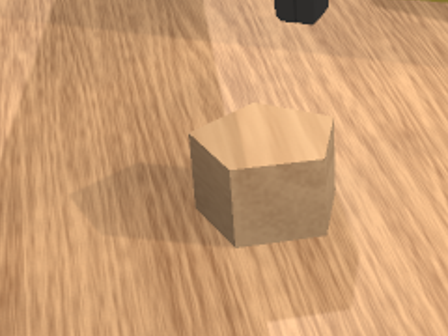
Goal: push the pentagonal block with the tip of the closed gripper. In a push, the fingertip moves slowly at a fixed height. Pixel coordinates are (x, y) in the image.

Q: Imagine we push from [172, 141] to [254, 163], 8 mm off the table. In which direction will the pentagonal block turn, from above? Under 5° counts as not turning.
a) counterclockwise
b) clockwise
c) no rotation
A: b
